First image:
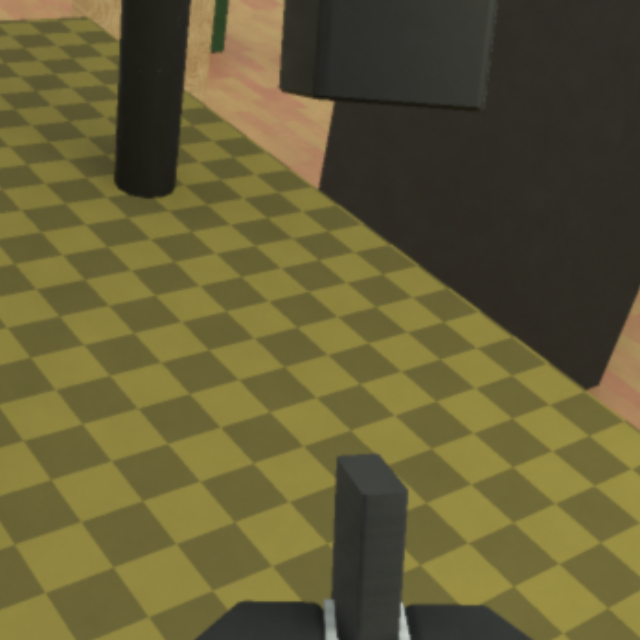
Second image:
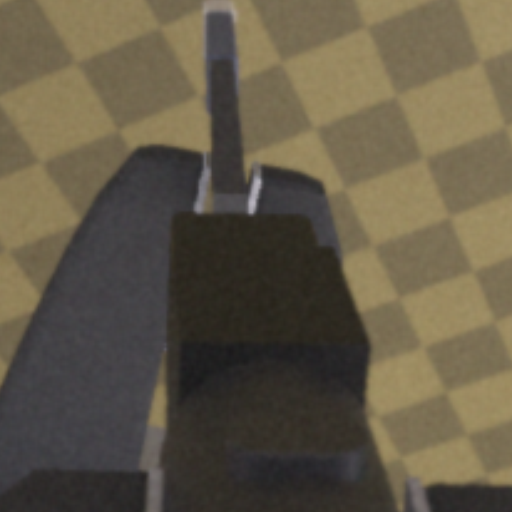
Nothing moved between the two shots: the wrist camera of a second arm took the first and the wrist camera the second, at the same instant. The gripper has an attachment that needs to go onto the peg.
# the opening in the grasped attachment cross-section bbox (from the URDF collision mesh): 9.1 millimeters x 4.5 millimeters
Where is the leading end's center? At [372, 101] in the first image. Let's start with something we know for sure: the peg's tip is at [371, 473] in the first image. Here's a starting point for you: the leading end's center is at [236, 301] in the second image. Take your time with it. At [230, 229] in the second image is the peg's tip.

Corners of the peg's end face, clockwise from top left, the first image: [335, 456], [378, 453], [410, 492], [363, 495]
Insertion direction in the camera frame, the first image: [-0.02, 0.94, 0.34]
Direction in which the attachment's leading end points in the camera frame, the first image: [-0.07, 0.94, 0.34]
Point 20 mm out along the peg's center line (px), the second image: [234, 303]
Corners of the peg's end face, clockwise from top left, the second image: [212, 193], [247, 193], [248, 265], [213, 265]
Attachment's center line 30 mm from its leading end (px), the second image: [269, 479]
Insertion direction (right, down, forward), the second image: [-0.01, -0.37, 0.93]
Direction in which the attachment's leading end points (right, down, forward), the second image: [-0.06, -0.37, 0.93]
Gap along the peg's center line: 28.9 mm
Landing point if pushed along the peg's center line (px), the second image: [229, 194]
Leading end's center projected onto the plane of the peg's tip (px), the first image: [356, 455]
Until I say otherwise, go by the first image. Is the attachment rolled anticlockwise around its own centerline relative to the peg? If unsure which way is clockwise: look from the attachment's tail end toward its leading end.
No
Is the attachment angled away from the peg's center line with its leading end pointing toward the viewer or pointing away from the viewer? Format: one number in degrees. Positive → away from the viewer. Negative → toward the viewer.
-1
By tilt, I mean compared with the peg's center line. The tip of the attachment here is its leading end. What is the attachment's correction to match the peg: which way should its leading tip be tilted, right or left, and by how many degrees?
Right, 3 degrees
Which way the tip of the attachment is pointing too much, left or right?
It points too much to the left.
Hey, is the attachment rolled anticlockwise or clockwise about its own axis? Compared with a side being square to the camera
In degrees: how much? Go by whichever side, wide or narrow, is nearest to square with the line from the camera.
Anticlockwise, 14°
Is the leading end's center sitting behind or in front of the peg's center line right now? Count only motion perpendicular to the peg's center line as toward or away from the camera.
Behind
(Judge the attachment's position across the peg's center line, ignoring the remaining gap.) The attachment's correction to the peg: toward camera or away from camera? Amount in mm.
Toward camera, 3.9 mm.
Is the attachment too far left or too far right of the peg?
left
